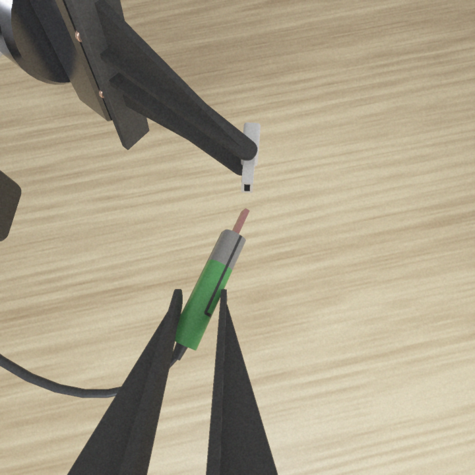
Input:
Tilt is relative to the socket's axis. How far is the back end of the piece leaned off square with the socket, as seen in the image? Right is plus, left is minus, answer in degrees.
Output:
-18°
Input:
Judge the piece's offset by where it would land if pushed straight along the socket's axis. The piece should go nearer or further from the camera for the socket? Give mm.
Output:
Nearer, 7.0 mm.
